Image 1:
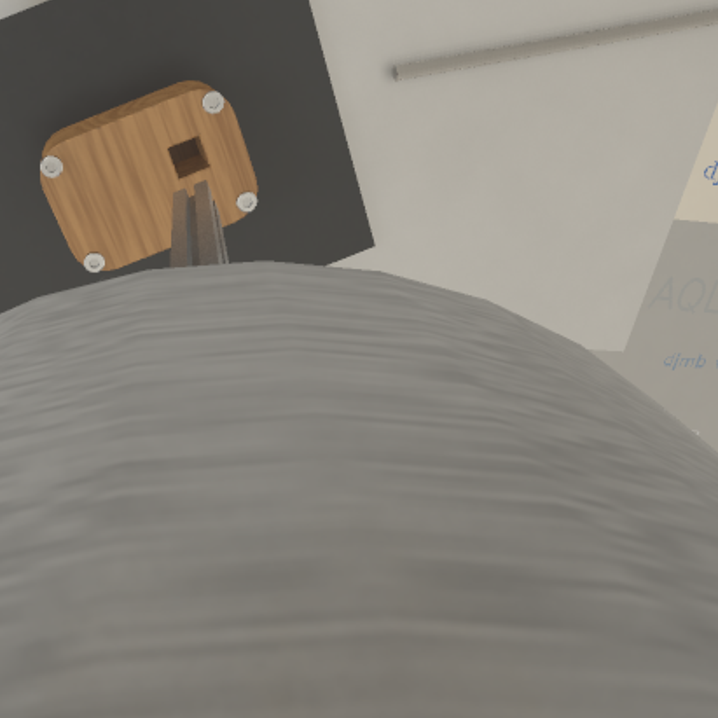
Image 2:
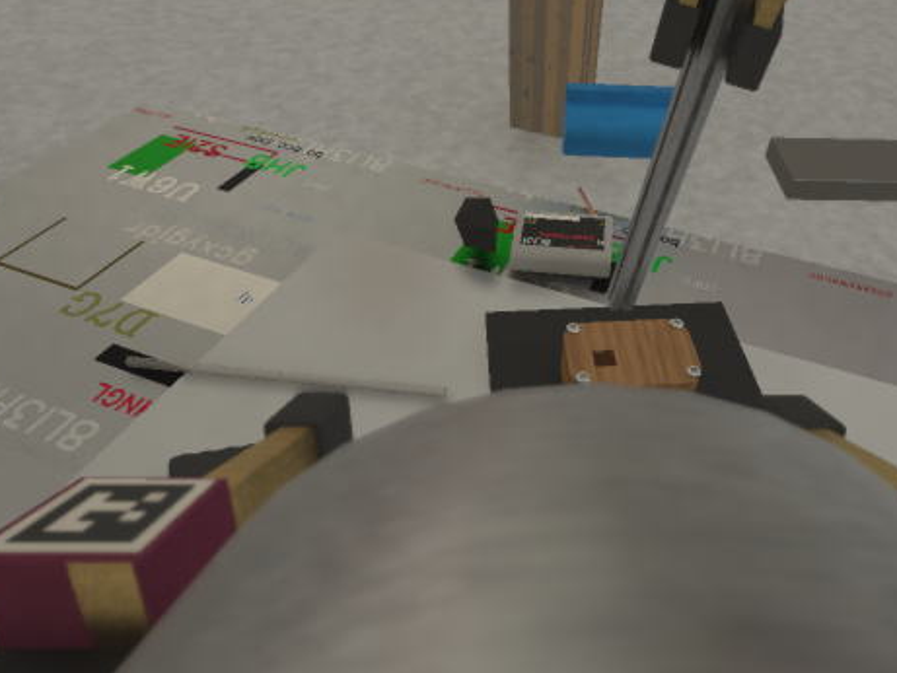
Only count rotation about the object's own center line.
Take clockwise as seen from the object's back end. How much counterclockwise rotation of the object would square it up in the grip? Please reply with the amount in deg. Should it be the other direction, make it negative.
-22
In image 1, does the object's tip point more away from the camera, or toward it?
Away
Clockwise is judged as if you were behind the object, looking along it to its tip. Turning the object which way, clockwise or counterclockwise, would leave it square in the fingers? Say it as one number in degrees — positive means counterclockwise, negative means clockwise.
-22
